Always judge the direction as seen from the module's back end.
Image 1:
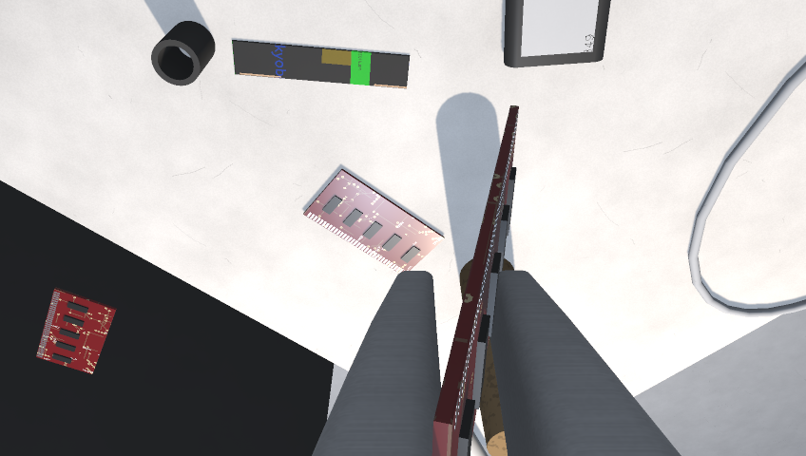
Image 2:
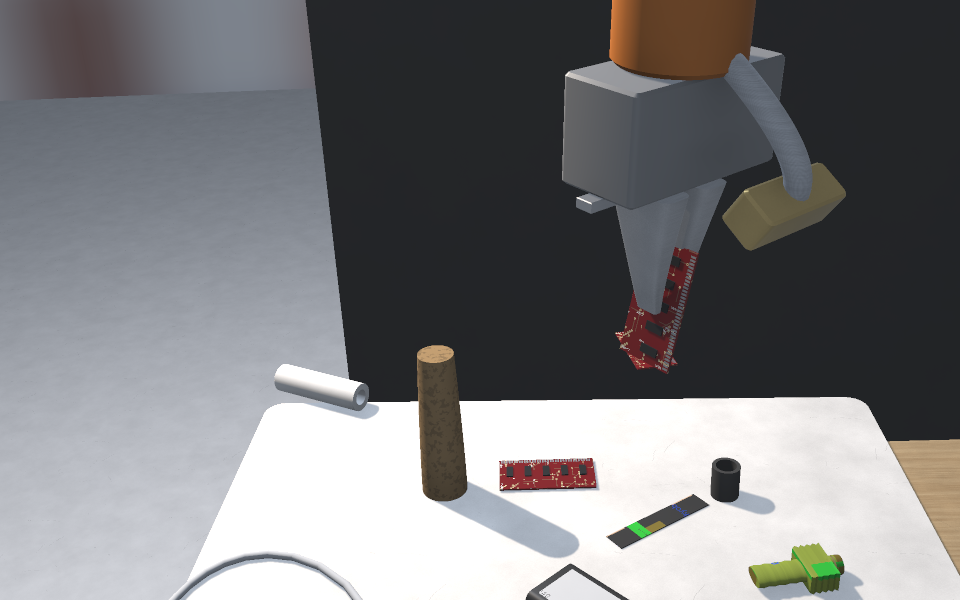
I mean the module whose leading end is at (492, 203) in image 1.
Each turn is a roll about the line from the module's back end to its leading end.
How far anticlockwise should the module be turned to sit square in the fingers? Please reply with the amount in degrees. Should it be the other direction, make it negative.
-14
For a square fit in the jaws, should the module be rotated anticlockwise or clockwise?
Clockwise
